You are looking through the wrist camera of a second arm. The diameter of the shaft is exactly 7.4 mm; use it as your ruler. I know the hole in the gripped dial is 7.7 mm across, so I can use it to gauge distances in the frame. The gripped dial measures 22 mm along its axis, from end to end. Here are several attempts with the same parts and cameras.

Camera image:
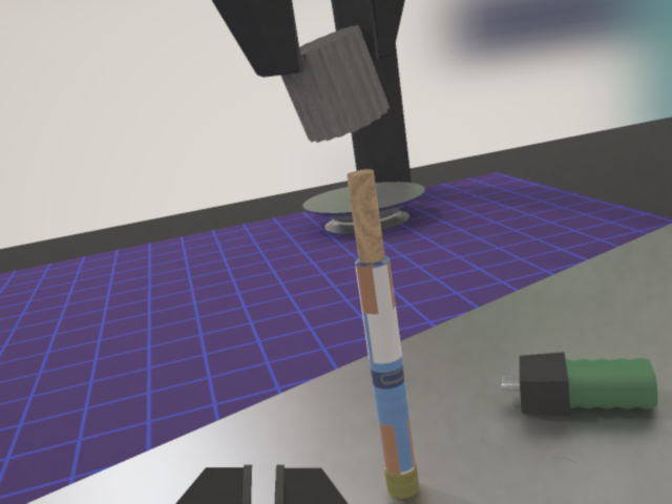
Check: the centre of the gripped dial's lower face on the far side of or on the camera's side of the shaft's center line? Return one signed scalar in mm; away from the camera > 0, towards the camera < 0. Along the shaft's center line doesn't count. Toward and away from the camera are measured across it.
-0.9
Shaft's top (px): x=360, y=172

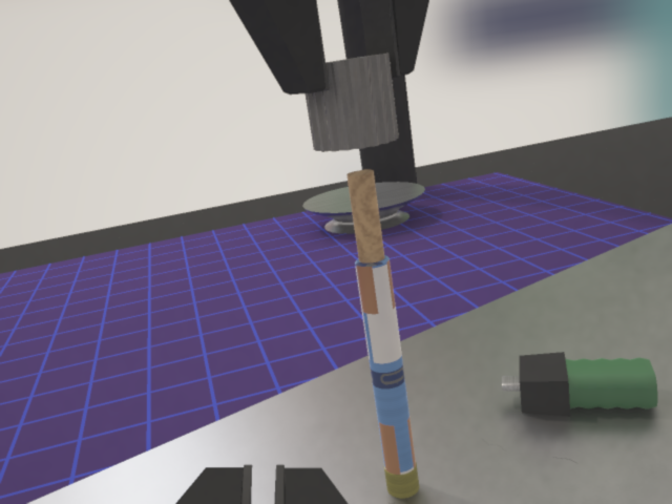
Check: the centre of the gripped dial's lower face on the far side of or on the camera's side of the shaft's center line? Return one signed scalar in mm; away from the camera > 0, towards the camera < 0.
0.0
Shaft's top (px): x=360, y=172

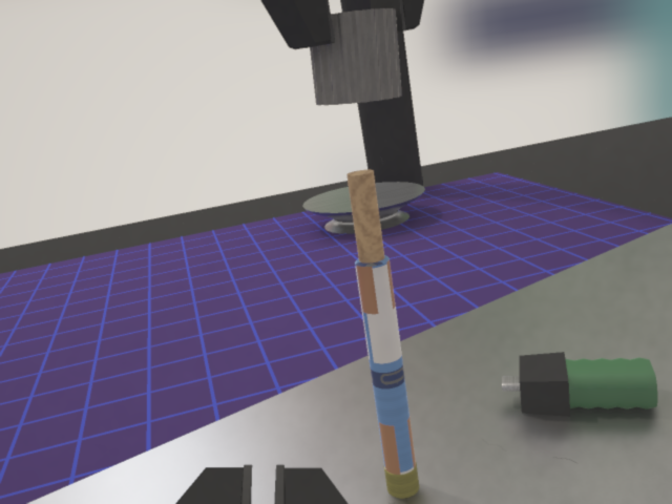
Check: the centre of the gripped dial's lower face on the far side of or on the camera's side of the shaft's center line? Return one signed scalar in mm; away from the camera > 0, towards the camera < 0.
2.3
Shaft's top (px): x=360, y=172

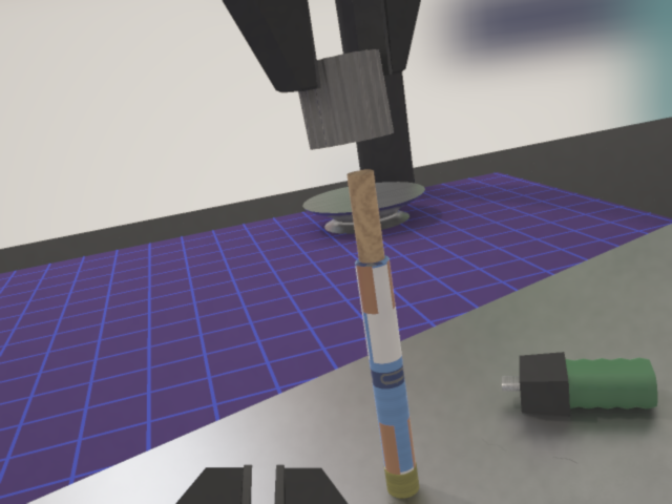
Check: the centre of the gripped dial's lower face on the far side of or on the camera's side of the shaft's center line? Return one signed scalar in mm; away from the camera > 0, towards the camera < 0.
1.1
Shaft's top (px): x=360, y=172

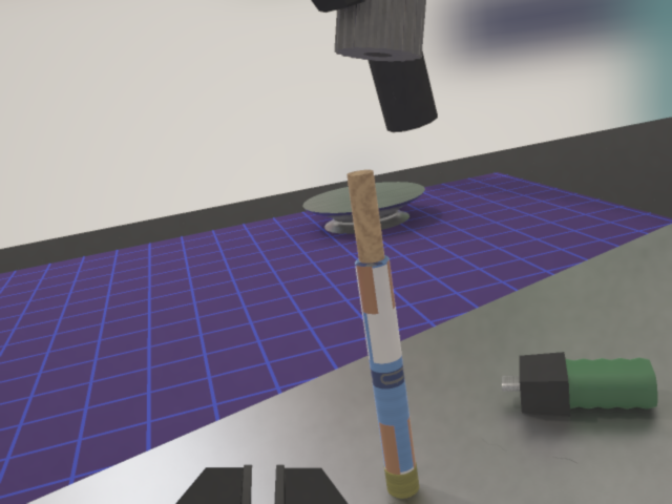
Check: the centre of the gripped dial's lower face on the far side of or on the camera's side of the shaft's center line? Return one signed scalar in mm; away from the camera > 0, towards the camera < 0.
3.2
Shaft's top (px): x=360, y=172

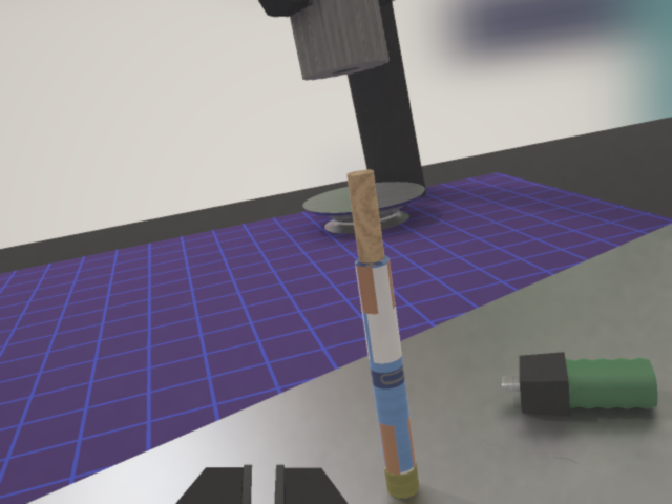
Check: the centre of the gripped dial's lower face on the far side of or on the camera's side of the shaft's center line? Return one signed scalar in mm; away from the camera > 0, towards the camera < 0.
0.0
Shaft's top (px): x=360, y=172

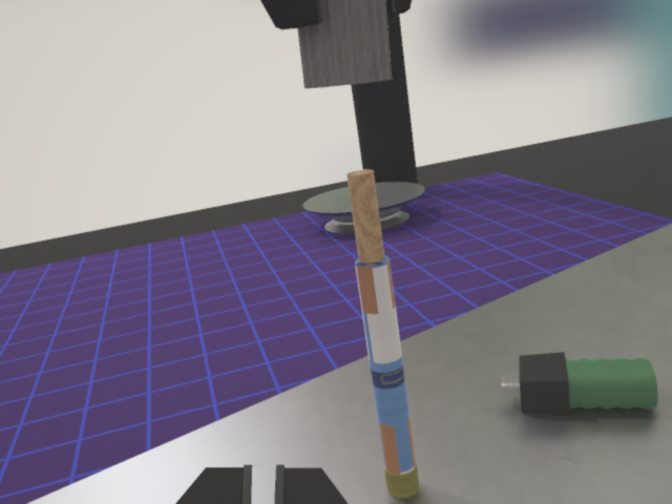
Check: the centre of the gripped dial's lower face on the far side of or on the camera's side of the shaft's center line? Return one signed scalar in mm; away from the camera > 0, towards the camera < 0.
0.0
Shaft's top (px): x=360, y=172

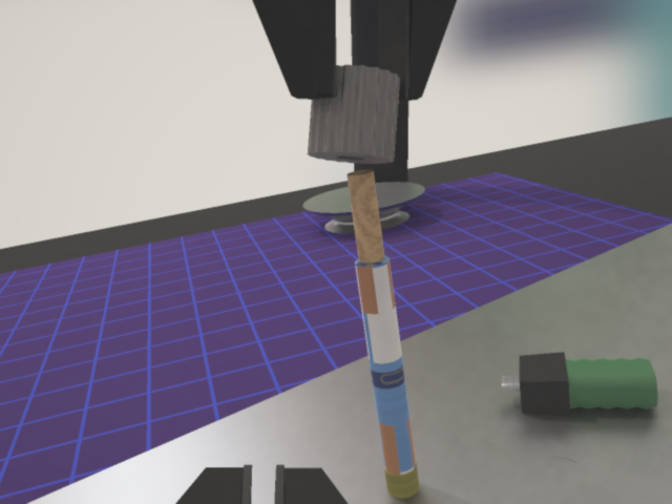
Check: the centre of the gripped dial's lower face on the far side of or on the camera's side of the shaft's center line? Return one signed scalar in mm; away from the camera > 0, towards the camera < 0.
-2.8
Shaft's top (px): x=360, y=172
